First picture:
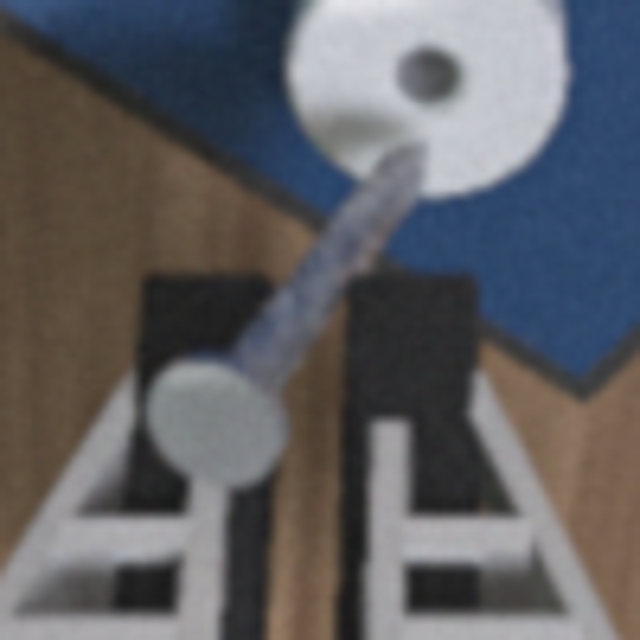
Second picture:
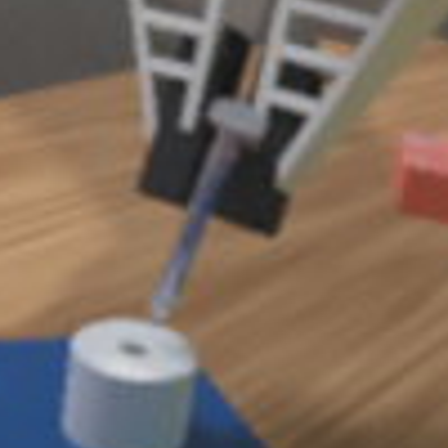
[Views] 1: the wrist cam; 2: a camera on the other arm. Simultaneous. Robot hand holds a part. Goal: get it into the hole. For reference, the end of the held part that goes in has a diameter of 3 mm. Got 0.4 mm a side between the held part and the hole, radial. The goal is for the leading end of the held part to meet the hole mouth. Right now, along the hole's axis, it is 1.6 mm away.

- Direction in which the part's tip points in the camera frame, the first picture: [0.28, -0.50, 0.82]
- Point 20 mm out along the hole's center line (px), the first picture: (420, 273)

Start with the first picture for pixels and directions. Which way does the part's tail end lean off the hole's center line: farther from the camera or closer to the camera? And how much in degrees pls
Closer, 6 degrees

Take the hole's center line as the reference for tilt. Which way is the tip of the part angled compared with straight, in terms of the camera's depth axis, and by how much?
Away from the camera, 6°
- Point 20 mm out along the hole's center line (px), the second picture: (156, 199)

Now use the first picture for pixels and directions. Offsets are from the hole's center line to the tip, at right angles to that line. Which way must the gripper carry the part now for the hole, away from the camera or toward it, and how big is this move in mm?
Toward the camera, 3 mm.

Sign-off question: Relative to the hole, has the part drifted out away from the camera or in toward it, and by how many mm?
Out away from the camera, 3 mm
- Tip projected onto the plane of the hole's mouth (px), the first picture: (424, 128)
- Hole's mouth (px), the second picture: (135, 347)
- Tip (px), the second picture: (151, 328)

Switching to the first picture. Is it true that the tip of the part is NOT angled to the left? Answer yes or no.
yes
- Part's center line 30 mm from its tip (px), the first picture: (237, 394)
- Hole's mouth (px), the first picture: (427, 80)
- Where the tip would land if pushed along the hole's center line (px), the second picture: (149, 339)
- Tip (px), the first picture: (424, 142)

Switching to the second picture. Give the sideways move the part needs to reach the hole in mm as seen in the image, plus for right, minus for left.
-2 mm

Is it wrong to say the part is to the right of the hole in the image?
No
